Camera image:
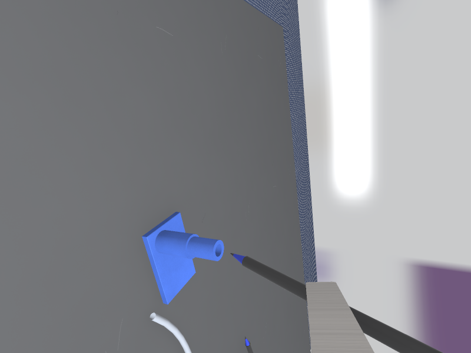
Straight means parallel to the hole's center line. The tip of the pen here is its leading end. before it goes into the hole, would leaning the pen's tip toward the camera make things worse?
no
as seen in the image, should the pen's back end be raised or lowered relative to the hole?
it should be raised.
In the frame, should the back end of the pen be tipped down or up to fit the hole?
up
